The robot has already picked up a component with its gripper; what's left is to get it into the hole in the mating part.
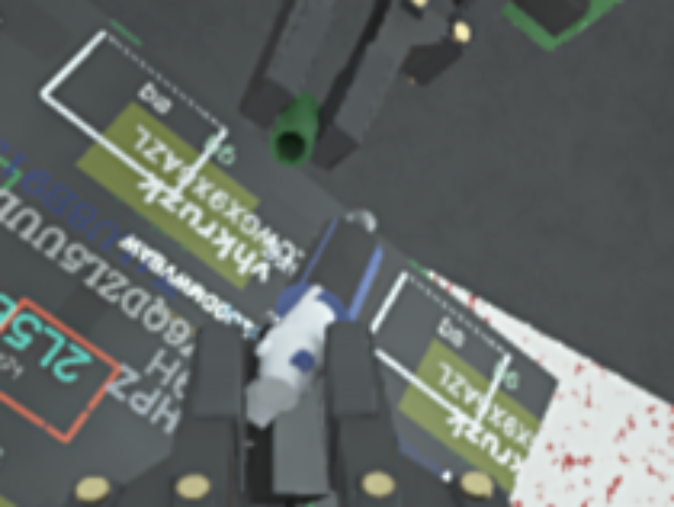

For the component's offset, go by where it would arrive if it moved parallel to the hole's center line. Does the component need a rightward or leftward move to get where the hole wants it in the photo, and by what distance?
Leftward, 20.9 mm
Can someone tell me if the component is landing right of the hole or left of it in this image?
It's landing right of it.
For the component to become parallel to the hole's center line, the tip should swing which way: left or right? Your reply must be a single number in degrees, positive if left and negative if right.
9
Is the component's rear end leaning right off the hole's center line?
No
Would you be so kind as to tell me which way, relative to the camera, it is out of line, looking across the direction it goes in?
Away from the camera
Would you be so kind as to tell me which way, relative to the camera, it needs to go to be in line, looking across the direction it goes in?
Toward the camera
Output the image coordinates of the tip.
(361, 220)
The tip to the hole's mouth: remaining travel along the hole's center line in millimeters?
0.6 mm
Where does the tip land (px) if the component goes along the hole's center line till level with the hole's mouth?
(361, 219)
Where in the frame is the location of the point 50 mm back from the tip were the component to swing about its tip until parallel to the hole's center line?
(347, 335)
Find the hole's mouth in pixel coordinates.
(290, 146)
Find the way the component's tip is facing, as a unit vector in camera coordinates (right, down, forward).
[0.27, -0.62, 0.74]
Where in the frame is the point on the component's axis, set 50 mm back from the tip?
(308, 329)
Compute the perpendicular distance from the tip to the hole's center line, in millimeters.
25.7 mm
